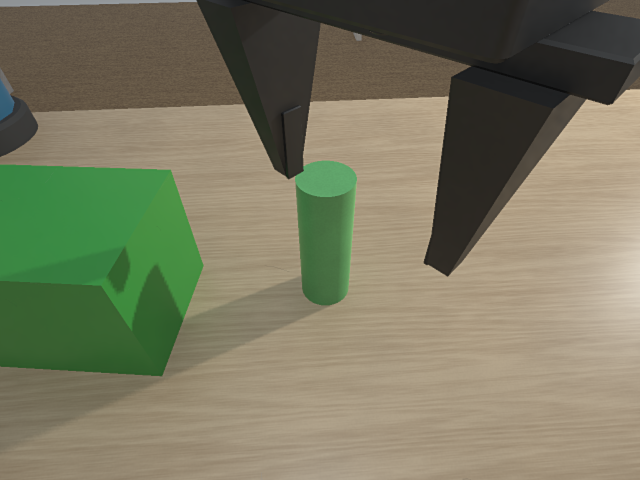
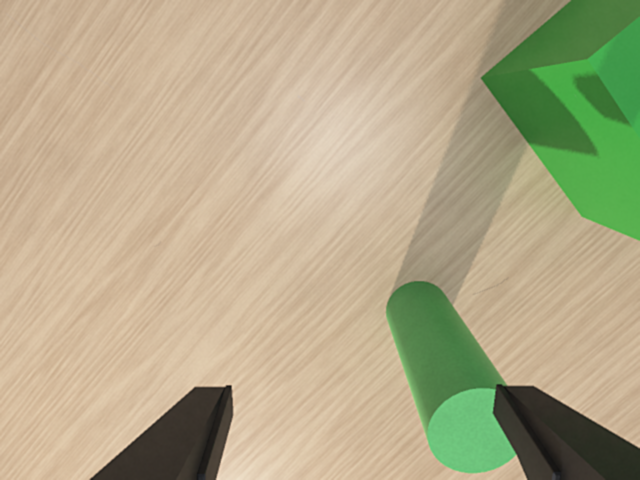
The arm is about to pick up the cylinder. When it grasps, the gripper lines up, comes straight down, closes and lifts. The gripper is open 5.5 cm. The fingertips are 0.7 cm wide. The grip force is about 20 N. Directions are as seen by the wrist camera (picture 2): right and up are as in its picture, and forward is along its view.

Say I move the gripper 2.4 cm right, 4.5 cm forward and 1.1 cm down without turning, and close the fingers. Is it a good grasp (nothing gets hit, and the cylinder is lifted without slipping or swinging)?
Yes
